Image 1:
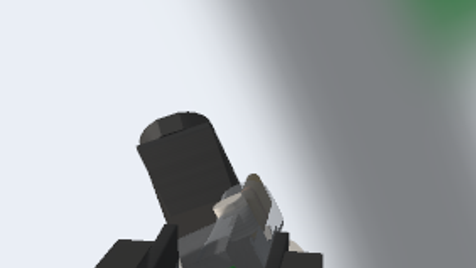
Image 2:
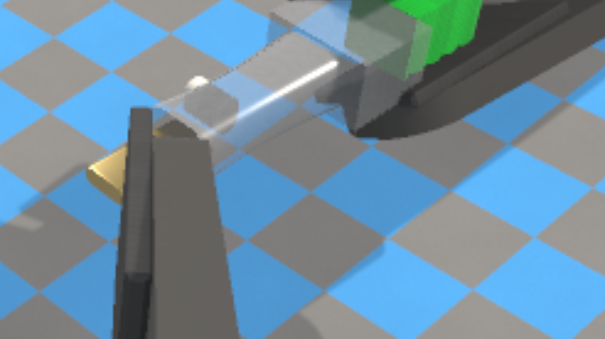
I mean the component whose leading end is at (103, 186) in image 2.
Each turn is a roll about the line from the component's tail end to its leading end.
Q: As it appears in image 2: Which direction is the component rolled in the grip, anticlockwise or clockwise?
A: Clockwise
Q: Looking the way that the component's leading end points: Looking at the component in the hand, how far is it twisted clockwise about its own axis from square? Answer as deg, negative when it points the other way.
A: -29
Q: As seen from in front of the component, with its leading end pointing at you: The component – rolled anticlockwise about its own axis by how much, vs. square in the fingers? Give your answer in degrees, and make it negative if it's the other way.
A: -29
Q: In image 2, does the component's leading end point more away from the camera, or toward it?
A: Toward
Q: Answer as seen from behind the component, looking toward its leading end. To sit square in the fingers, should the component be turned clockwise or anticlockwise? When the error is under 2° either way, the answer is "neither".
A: Clockwise
